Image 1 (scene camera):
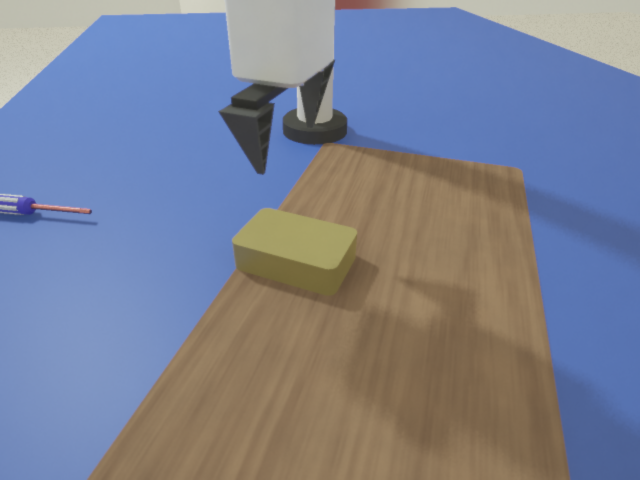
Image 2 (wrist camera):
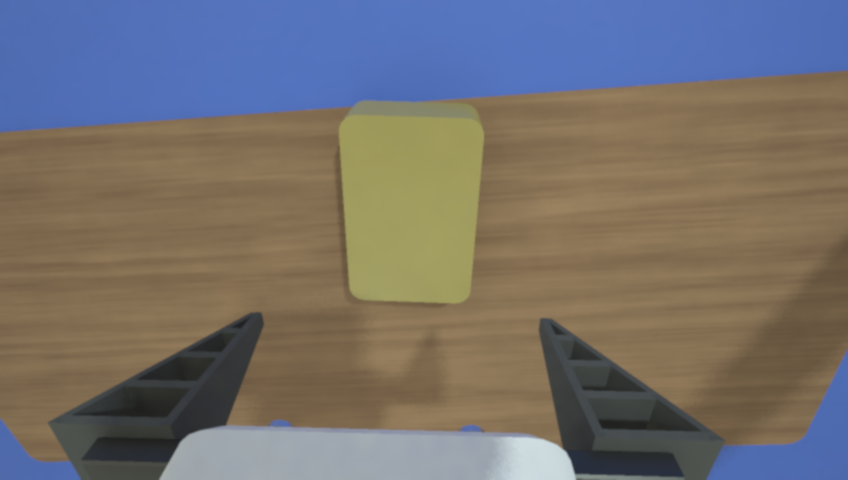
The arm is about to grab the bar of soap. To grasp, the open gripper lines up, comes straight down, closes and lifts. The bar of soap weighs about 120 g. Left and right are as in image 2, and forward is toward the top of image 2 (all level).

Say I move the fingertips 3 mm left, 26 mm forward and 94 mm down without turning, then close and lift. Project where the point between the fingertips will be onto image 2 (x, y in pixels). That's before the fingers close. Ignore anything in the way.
(408, 143)

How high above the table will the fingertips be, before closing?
10 mm

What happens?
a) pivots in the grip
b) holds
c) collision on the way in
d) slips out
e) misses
b
